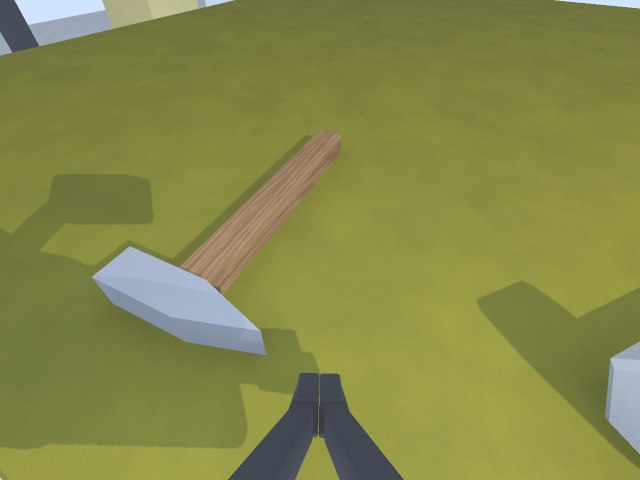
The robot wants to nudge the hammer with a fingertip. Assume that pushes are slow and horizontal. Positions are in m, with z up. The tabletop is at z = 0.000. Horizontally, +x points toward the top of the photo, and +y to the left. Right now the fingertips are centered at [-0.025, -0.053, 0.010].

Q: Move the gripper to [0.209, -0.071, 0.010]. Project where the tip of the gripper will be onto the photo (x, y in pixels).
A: [339, 124]

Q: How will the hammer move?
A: It slides along with almost no turn.

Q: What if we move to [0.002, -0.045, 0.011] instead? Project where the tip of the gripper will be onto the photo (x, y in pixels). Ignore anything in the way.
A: [302, 329]
